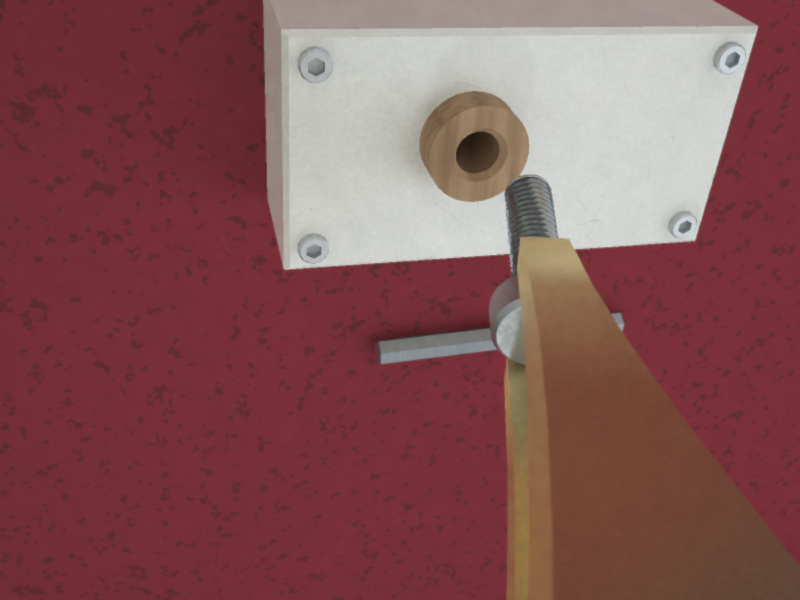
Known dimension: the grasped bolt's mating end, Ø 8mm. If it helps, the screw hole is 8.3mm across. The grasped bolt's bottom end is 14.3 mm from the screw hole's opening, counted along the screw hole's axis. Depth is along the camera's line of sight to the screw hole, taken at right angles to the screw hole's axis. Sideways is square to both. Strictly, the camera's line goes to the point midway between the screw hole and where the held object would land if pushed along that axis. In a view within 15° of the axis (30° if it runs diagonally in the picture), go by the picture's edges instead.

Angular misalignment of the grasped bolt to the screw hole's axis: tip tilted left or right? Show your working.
Tip at (527,191)
10 mm back along its center line: (532,230)
If it were straight, that would be at (549,221)
The difference has a component of 19.5 px left
At about 6.35 px/mm, that's 19.5 / 6.35 = 3.1 mm
Its back end leans asin(3.1 / 10) = 18° that way, so its tip points right
Answer: right
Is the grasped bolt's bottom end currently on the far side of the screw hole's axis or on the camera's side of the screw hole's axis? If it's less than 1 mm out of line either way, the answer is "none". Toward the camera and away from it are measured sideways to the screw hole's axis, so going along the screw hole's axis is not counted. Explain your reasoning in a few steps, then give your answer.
Tip at (527,191), screw hole at (479,155)
Gap along the axis ≈ 14.3 mm
Pushed straight in, it lands at (500,155)
Its miss has a component of 12.4 px away from the camera
Scale that way ≈ 4.69 px/mm
Offset = 12.4 / 4.69 = 2.6 mm
Answer: far side
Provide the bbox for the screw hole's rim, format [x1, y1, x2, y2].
[457, 134, 501, 176]
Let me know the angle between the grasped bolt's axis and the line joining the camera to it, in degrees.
38
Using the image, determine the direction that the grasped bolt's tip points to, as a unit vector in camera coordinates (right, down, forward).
[0.03, -0.70, 0.71]
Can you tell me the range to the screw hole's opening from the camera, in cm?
16.0 cm
